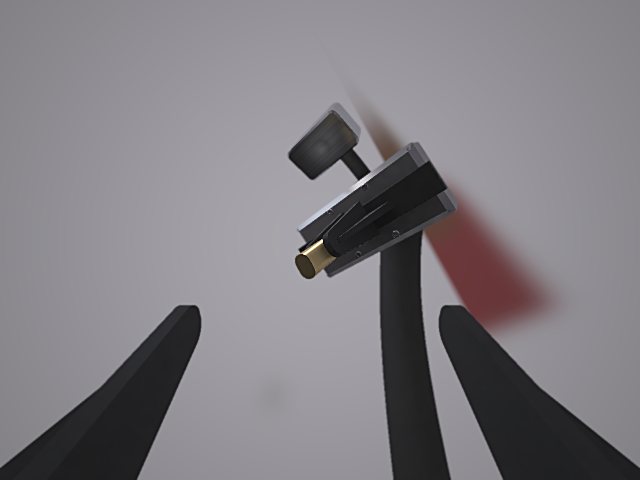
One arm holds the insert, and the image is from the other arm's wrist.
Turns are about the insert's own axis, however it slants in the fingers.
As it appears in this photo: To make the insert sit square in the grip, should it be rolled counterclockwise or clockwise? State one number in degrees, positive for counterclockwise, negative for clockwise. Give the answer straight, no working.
7
